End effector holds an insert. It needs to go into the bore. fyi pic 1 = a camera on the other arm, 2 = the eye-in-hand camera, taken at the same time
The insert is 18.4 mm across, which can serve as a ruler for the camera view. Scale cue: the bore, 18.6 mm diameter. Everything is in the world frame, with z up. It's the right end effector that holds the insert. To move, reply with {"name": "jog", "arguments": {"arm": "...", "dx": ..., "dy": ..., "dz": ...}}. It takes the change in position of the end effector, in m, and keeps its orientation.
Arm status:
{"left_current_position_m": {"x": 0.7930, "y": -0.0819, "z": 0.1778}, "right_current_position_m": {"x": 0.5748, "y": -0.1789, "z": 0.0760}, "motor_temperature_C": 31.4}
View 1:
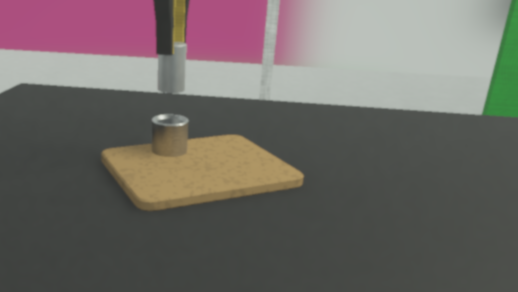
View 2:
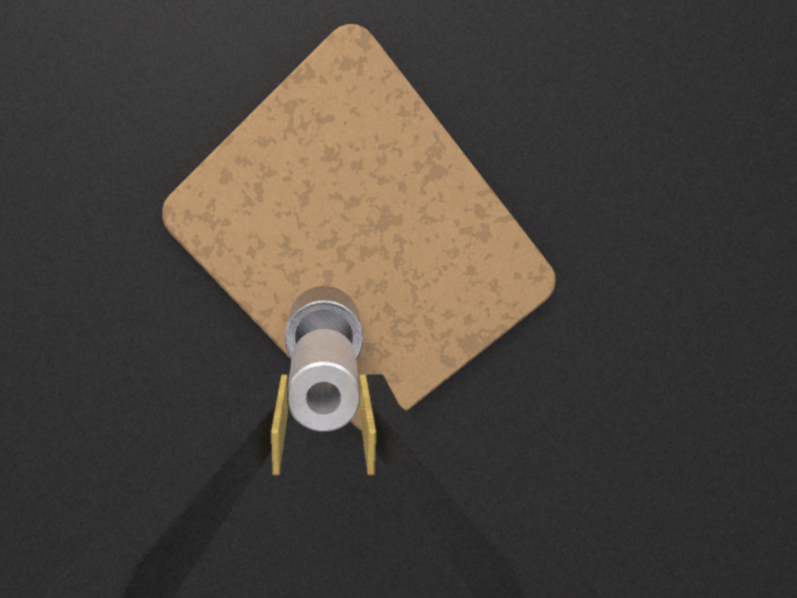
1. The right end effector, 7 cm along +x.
{"name": "jog", "arguments": {"arm": "right", "dx": 0.0700, "dy": 0.0000, "dz": 0.0000}}
